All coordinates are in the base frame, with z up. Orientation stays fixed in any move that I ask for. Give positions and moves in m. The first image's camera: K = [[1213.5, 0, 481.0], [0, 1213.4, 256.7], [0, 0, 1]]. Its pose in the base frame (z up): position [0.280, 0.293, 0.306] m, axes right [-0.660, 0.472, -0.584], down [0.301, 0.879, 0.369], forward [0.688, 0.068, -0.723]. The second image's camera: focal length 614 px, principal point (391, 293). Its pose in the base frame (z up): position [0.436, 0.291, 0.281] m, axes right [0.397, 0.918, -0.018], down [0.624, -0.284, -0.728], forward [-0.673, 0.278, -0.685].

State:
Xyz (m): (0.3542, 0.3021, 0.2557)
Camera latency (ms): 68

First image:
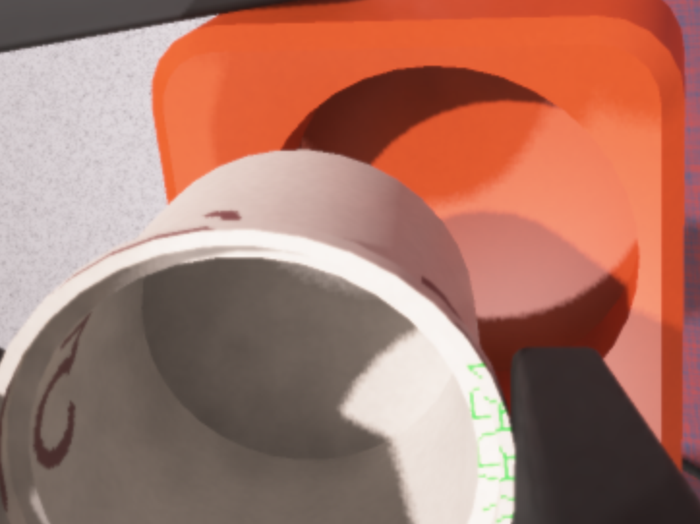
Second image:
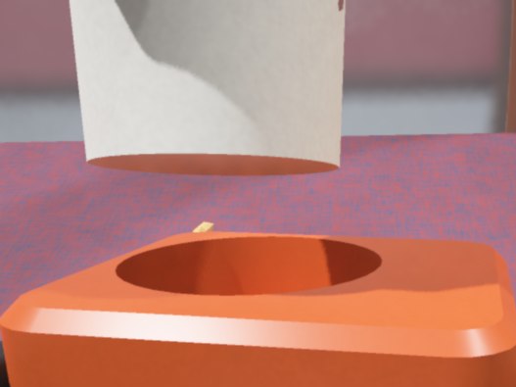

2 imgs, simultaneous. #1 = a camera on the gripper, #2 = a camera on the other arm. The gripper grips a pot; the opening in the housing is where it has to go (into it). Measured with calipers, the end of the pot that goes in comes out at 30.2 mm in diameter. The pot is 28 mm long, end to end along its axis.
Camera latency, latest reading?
68 ms
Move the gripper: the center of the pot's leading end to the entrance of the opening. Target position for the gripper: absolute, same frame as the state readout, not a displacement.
(0.3526, 0.3040, 0.2384)
